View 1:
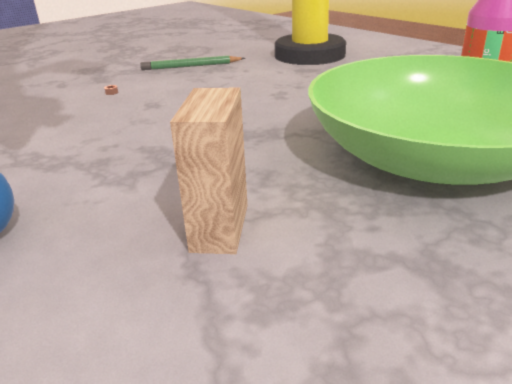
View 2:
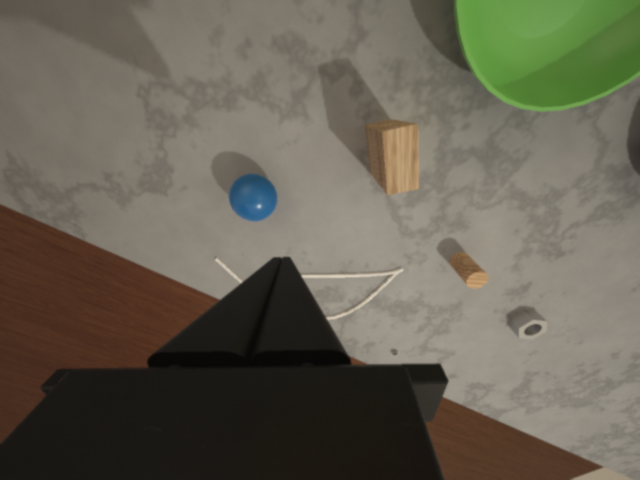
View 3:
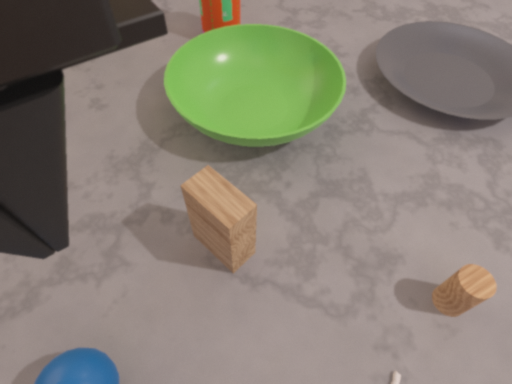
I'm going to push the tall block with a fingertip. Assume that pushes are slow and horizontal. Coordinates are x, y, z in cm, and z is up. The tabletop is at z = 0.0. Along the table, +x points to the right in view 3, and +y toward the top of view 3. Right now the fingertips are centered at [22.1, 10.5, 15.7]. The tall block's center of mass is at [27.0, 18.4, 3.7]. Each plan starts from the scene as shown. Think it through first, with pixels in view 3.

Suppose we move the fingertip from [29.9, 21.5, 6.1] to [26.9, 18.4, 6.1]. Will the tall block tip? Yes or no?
Center of mass: [221, 222]
Path: [259, 172] to [218, 206]
The push is 6.1 cm up, and the edge of the base is 1.3 cm past the center of mass.
Tipping takes table friction over about 0.2, and most tables have more.
Answer: Yes

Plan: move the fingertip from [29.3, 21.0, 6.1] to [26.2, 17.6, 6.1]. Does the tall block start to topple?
Center of mass: [221, 222]
Path: [252, 178] to [207, 215]
The push is 6.1 cm up, and the edge of the base is 1.3 cm past the center of mass.
Tipping takes table friction over about 0.2, and most tables have more.
Answer: Yes.
